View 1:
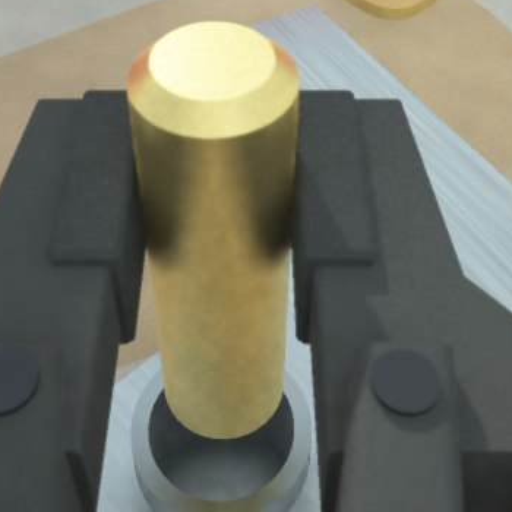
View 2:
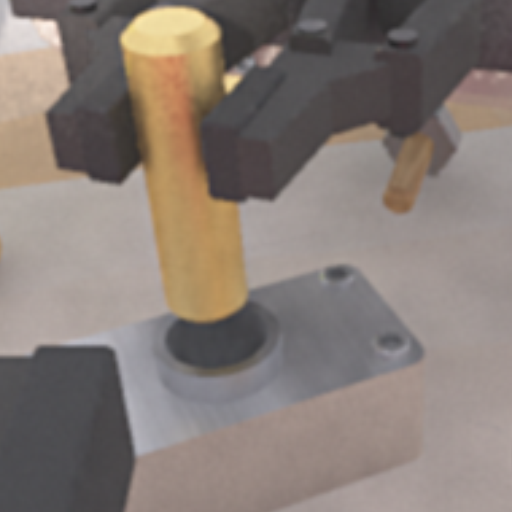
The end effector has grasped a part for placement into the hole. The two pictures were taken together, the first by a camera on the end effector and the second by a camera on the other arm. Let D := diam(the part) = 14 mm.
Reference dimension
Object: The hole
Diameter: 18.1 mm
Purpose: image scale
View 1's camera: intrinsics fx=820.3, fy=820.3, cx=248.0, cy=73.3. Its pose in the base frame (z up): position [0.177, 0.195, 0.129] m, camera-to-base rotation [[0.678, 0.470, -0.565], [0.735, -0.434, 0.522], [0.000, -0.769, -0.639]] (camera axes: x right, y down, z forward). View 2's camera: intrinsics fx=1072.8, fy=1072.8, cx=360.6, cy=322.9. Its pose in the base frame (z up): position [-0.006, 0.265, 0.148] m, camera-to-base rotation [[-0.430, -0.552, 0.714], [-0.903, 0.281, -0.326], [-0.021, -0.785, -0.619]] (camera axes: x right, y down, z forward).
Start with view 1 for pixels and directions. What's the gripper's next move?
It's lined up and straight, so slide it straight in.
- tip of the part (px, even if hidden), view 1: (224, 389)
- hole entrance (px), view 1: (221, 425)
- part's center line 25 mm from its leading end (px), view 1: (219, 257)
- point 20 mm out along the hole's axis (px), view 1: (217, 333)
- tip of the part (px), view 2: (208, 304)
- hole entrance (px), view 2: (216, 335)
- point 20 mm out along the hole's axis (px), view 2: (203, 240)
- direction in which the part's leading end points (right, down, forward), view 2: [0.02, 0.78, 0.62]
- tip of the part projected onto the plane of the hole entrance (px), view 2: (212, 337)
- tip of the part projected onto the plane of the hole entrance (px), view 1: (225, 420)
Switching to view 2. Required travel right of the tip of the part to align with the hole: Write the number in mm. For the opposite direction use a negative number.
0.8
